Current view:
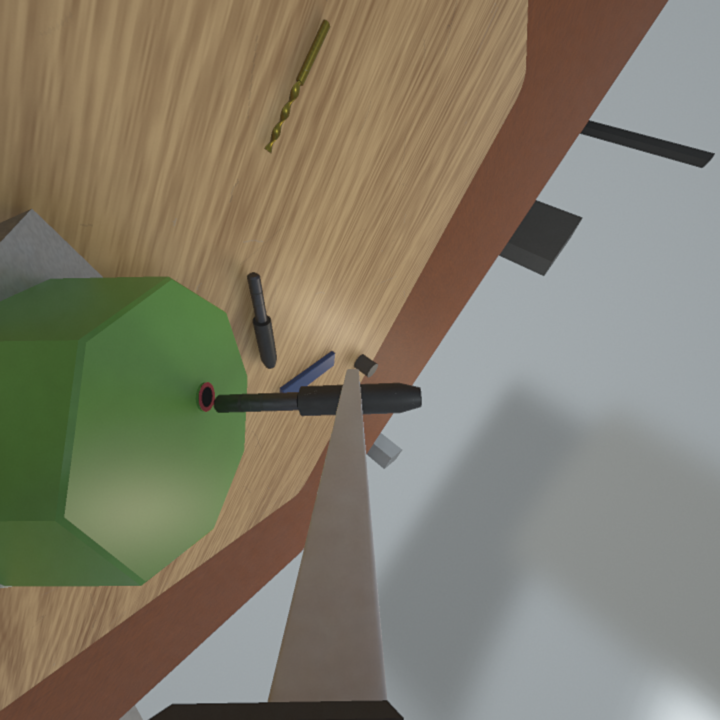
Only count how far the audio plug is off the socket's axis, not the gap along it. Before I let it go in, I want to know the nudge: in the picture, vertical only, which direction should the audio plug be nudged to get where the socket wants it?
Up
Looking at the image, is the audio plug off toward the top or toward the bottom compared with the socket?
It's off toward the bottom of the image.
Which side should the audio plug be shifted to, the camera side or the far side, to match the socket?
The camera side, 2 mm.
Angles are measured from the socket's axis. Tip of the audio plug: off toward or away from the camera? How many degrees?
Away, 2.6°
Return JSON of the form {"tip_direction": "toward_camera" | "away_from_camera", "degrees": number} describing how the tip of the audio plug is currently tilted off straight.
{"tip_direction": "away_from_camera", "degrees": 2.6}
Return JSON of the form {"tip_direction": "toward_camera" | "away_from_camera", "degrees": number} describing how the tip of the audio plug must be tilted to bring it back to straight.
{"tip_direction": "toward_camera", "degrees": 2.6}
